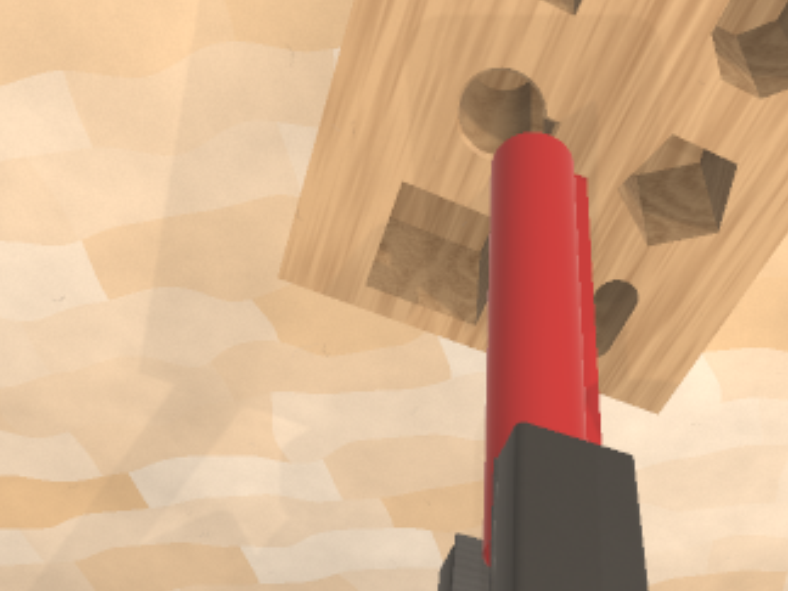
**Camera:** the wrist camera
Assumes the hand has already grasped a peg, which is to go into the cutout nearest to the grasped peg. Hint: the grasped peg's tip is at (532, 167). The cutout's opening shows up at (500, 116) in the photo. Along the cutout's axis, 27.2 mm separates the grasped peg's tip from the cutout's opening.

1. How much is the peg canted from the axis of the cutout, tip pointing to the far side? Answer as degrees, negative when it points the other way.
-12
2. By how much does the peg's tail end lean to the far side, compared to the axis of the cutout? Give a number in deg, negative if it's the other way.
12
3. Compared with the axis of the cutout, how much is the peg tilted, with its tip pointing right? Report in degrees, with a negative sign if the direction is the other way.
-1
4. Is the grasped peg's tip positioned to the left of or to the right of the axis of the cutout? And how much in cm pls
0.8 cm right
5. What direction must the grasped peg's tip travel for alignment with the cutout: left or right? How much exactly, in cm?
0.8 cm left
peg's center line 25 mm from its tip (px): (533, 243)
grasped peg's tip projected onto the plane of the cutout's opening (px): (532, 115)
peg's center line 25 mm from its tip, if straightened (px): (532, 223)
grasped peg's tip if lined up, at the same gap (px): (498, 168)
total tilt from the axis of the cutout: 12°
